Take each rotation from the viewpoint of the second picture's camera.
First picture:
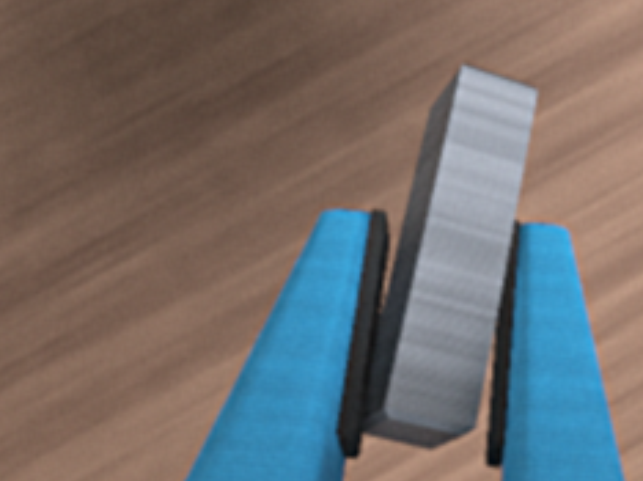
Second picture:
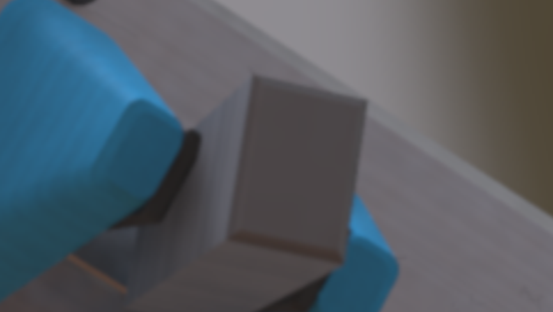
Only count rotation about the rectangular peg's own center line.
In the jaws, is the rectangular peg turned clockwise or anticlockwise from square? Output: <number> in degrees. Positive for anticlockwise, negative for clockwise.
+18

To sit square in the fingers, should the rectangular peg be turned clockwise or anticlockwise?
clockwise

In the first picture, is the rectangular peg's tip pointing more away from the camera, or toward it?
away
